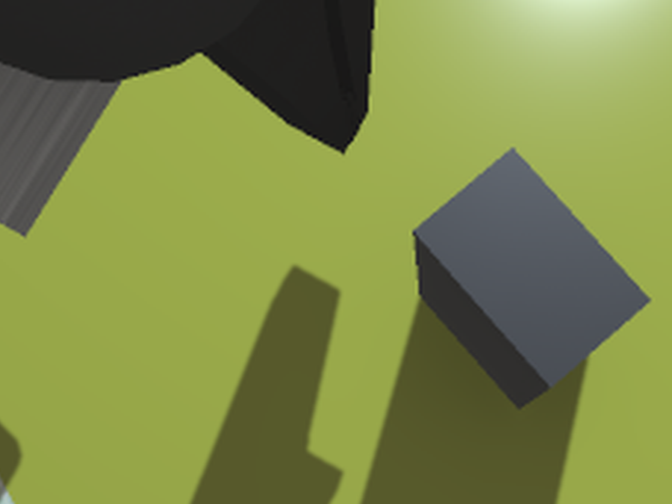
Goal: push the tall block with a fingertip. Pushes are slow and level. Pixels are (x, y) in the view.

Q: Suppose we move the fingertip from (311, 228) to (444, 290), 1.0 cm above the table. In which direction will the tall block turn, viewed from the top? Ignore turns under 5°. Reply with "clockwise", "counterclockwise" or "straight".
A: straight
